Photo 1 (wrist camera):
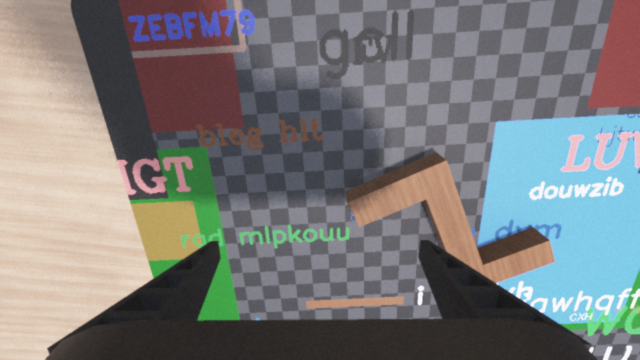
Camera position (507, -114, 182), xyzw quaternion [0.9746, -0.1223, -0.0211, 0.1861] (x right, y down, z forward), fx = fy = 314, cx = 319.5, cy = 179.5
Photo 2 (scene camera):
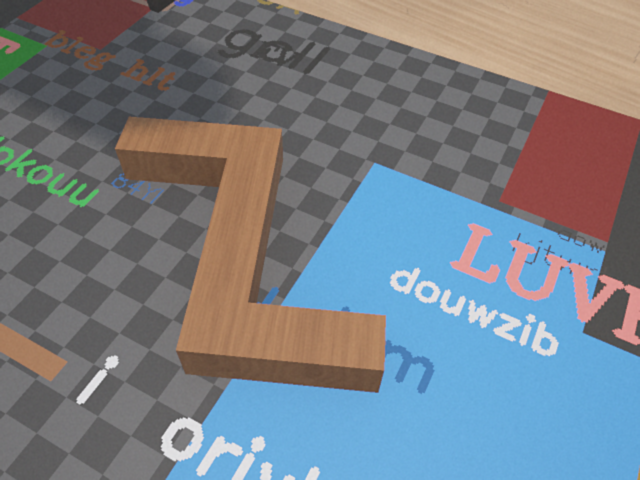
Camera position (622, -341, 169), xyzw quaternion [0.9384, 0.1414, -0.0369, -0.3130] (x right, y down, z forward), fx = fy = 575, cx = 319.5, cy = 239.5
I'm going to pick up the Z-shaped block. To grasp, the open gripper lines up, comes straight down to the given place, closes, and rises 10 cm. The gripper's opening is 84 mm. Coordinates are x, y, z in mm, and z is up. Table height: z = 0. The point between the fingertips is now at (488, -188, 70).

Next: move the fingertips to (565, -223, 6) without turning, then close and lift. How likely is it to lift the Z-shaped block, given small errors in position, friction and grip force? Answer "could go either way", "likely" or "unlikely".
unlikely

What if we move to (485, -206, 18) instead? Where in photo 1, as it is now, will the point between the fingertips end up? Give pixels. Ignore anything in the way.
(321, 224)

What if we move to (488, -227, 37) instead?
(335, 273)

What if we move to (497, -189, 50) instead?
(336, 223)

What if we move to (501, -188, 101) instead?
(357, 294)

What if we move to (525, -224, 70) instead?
(418, 297)

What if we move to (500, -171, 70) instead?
(336, 208)
